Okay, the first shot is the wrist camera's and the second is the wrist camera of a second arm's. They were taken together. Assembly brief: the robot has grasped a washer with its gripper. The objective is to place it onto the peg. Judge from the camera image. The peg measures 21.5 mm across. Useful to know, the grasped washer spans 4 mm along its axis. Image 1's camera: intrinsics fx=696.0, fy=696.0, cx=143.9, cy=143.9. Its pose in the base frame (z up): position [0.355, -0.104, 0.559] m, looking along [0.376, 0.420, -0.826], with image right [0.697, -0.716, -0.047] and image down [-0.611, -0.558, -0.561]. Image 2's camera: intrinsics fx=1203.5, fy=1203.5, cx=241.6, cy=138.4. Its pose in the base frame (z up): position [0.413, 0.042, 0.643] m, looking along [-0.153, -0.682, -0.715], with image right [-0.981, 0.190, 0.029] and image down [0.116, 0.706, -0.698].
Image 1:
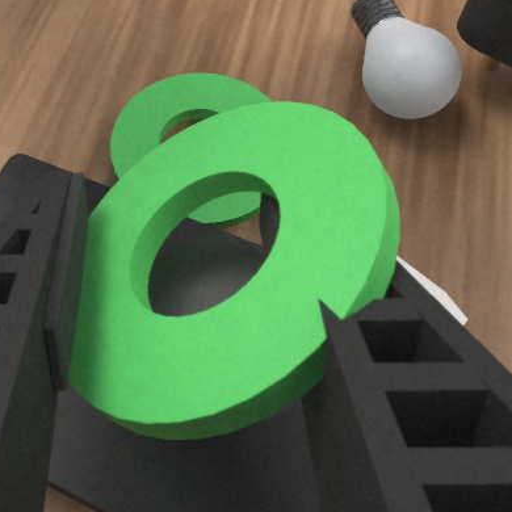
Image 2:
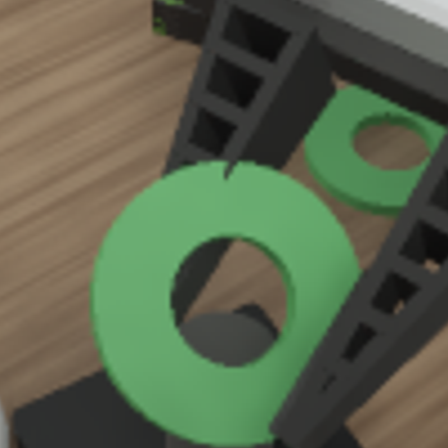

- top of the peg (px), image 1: [213, 297]
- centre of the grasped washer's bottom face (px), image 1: [218, 258]
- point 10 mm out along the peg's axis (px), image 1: [215, 270]
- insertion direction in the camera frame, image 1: [0.05, 0.56, 0.83]
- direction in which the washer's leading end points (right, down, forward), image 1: [0.56, 0.65, 0.52]
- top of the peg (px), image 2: [221, 358]
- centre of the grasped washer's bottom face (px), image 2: [226, 302]
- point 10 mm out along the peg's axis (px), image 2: [222, 326]
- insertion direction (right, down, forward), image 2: [-0.03, 0.70, 0.72]
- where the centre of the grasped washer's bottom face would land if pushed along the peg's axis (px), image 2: [224, 355]
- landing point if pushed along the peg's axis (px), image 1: [214, 303]
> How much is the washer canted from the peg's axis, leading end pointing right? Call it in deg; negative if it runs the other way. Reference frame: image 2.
-17
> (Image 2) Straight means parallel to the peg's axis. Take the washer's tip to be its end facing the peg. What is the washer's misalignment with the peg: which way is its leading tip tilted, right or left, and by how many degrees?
Left, 17 degrees
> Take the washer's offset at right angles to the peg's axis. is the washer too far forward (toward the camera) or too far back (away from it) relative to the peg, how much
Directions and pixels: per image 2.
too far back, 0.8 mm
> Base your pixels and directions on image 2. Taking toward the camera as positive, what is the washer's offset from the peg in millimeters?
-0.8 mm
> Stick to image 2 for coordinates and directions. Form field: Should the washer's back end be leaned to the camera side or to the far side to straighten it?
The back end should be leaned 31° to the far side.
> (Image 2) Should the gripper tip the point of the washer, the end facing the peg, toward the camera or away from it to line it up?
Toward the camera
